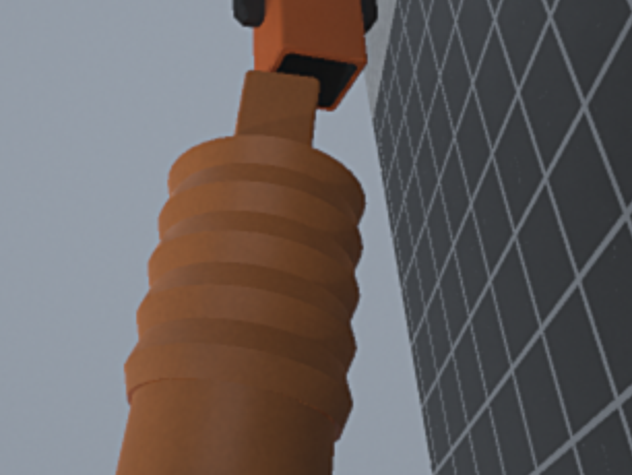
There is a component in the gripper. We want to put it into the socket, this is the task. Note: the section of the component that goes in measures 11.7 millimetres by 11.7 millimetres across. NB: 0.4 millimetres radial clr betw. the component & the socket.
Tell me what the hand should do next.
Tilt the component's back end 9 degrees right and 3 degrees farther from the camera, pivoting on its leading end. Turn it 14 degrees clockwise, as seen from its back end. Shift the component 5 mm right and 2 mm farther from the camera. Then push it straight in.
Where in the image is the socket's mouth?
(309,81)
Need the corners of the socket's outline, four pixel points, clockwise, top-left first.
(286,51), (360,64), (330,108), (261,97)
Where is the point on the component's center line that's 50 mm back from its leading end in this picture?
(234,404)
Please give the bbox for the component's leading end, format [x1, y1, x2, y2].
[244, 68, 318, 120]
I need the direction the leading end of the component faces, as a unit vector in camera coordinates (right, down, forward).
[0.17, -0.82, 0.54]
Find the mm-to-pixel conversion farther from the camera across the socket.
3.7
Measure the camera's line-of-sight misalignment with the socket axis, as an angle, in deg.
53 degrees
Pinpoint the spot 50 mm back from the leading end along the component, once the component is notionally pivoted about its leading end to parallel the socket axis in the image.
(294,412)
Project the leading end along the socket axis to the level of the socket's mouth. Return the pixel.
(278,76)
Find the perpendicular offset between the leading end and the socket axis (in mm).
5 mm
